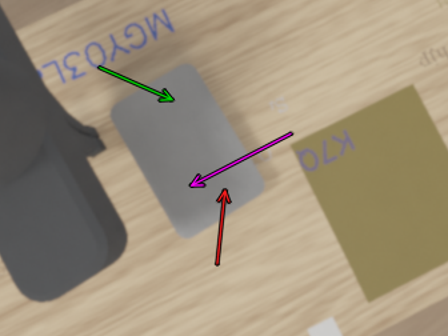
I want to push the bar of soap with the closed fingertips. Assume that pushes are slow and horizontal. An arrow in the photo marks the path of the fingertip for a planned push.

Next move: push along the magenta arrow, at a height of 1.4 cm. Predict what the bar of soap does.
It slides, and turns clockwise by about 30° (seen from above).
